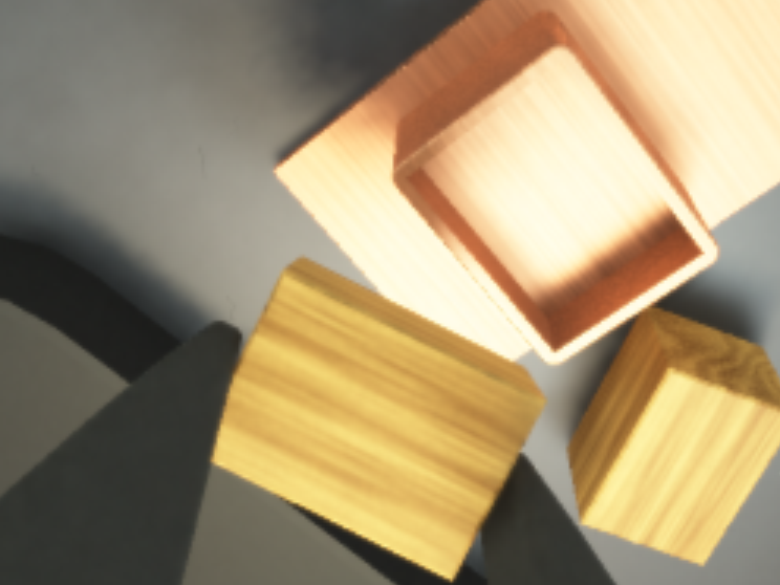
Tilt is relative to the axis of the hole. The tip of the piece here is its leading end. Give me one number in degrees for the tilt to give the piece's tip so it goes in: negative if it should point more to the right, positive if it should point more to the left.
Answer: -3°
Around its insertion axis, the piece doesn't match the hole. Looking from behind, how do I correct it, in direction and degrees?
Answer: Clockwise by 25°
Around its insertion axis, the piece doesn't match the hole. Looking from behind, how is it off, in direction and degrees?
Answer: Counter-clockwise by 25°
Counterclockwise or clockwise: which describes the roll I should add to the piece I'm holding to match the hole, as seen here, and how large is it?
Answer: Clockwise, 25°.
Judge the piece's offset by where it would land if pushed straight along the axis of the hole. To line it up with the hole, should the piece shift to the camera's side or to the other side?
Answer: the camera's side
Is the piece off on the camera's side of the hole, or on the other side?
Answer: the other side
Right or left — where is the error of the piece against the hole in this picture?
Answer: Left
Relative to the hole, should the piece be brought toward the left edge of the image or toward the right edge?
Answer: It should be brought toward the right edge.
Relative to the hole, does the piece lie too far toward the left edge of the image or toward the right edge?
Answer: It lies too far toward the left edge.
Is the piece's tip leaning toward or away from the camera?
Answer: It's leaning away from the camera.
